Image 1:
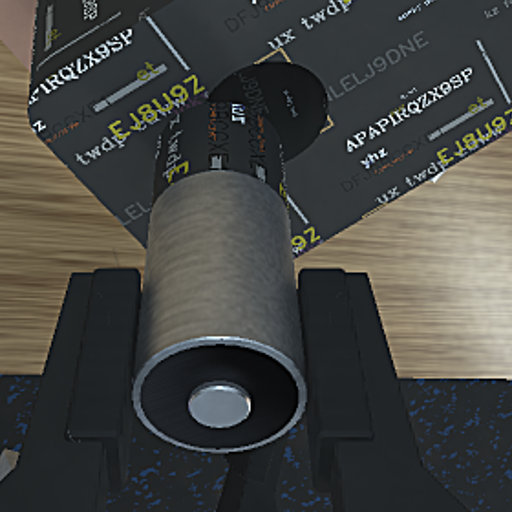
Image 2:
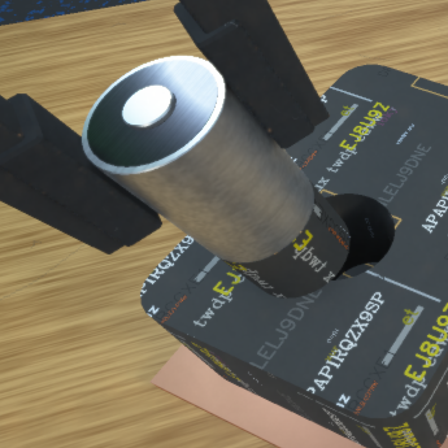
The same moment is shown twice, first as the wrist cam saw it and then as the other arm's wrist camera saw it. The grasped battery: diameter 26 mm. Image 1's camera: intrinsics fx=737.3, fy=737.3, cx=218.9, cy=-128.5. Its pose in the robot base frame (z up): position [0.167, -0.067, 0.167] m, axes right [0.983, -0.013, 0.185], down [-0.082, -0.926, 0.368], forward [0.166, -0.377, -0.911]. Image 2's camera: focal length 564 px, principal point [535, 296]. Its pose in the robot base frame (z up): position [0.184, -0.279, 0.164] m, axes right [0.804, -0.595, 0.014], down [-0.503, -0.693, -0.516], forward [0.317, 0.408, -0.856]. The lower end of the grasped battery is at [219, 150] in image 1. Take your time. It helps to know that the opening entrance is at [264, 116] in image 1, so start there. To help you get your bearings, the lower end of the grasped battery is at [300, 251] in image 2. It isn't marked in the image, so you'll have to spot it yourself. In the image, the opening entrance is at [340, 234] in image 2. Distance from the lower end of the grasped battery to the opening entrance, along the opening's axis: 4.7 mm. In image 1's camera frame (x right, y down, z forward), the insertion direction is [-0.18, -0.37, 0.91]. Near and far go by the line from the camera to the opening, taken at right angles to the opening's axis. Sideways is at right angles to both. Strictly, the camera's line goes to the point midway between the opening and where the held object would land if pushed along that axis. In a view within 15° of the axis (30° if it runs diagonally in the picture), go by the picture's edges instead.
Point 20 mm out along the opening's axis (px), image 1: [290, 186]
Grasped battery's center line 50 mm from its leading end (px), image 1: [219, 399]
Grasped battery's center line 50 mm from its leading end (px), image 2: [152, 110]
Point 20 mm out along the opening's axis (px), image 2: [316, 183]
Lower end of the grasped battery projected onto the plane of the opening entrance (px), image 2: [307, 262]
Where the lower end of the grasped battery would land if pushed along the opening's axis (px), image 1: [215, 135]
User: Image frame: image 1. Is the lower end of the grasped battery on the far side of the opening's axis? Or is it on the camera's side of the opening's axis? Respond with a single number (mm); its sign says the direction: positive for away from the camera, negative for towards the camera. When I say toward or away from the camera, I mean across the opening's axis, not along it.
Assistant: +0.4
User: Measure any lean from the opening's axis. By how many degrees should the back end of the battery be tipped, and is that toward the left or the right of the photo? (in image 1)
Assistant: 10°, toward the right.
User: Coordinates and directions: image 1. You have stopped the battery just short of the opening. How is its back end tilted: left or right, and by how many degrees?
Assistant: Left, 10°
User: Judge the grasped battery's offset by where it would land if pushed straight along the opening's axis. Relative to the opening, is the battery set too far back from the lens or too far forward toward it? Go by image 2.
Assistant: Too far forward toward the lens, 3.9 mm.
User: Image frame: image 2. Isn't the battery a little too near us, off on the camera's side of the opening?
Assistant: Yes
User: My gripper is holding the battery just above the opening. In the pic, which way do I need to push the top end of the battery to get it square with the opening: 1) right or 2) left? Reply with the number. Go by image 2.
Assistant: 1
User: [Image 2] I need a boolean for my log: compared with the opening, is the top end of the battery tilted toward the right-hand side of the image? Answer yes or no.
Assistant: no
